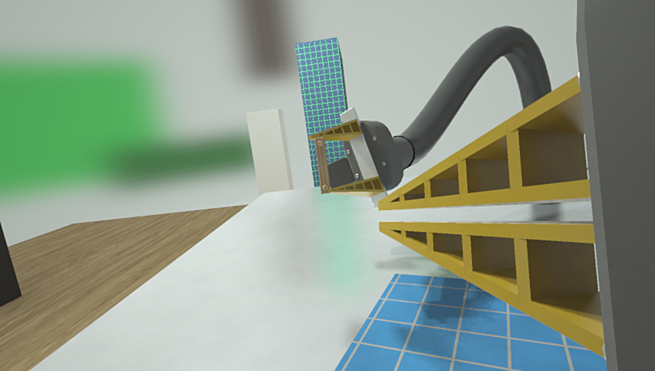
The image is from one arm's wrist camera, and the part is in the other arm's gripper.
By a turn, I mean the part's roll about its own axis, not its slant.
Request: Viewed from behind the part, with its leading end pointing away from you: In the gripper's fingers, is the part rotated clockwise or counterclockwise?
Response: Counterclockwise
